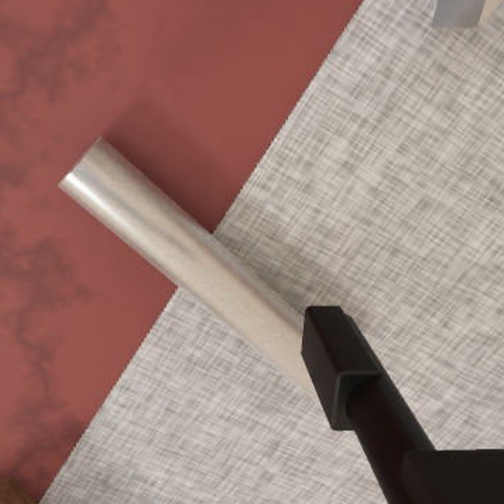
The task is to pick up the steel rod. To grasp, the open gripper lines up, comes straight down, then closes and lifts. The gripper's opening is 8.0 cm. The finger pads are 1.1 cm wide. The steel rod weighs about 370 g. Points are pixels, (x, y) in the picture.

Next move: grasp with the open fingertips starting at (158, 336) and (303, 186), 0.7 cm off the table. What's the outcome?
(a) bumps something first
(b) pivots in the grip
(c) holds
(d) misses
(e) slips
c
